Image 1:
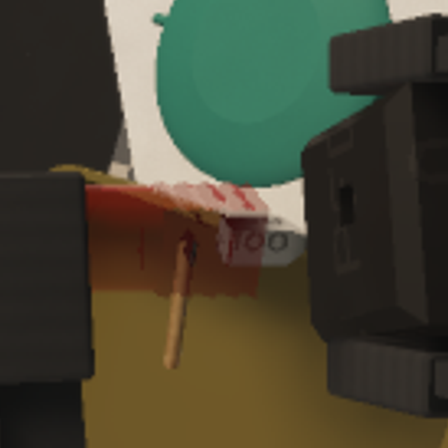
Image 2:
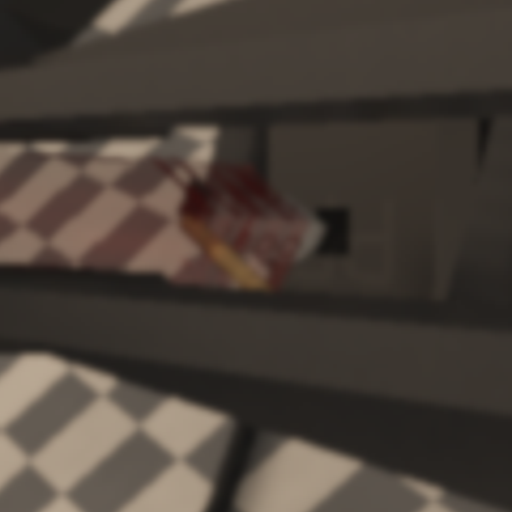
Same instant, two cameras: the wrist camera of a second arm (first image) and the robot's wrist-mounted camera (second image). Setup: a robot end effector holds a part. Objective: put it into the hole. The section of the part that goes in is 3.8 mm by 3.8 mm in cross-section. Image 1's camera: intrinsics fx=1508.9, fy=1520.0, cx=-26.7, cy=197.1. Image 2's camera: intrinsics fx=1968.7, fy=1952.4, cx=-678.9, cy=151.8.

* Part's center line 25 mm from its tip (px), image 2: (44, 210)
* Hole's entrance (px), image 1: (346, 205)
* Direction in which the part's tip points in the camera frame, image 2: [0.97, 0.07, 0.22]

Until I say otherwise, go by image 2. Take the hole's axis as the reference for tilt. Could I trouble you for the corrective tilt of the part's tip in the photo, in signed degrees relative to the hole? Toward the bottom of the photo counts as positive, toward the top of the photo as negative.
-2°

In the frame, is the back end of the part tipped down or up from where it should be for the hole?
up
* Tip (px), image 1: (302, 240)
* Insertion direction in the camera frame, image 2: [0.97, 0.04, 0.24]
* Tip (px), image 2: (314, 230)

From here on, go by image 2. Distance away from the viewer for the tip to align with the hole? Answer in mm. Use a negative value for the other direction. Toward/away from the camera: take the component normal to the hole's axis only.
4

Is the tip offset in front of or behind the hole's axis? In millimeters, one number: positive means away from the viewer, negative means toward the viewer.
-4

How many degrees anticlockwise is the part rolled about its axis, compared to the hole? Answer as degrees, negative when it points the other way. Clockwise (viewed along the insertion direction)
-31
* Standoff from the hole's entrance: 5 mm
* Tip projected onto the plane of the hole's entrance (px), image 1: (348, 239)
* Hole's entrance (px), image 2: (332, 231)
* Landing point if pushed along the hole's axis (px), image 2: (363, 232)
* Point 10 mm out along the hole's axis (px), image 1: (249, 206)
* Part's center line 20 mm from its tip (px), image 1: (108, 238)

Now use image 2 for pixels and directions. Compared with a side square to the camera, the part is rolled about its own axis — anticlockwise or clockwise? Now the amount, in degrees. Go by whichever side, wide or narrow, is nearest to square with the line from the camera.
Unclear from this view: somewhere between 46° clockwise and 16° clockwise. A closer look or another angle would help.
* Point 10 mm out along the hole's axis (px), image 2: (230, 228)

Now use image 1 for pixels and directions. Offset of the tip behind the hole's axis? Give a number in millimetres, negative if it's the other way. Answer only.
0

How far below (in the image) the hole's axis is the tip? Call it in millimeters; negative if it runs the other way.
3

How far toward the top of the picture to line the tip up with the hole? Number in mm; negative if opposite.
3
